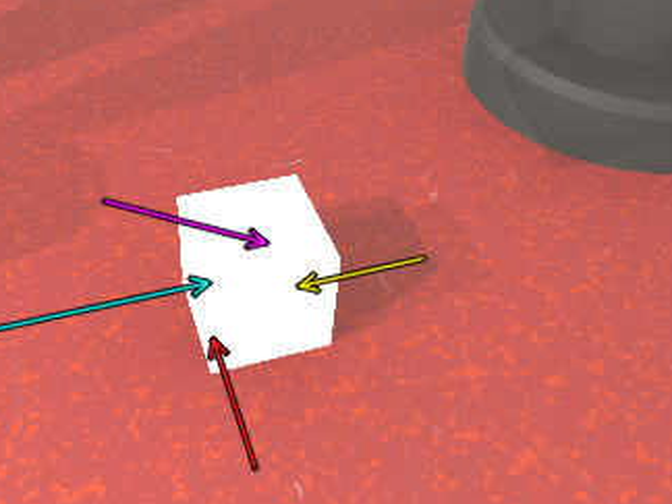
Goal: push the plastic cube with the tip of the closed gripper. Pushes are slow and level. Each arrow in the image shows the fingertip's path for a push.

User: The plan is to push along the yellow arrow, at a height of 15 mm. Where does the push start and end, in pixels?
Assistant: From [423, 258] to [300, 286]

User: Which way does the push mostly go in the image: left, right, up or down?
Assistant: left

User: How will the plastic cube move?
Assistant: It slides, and turns clockwise by about 35° (seen from above).
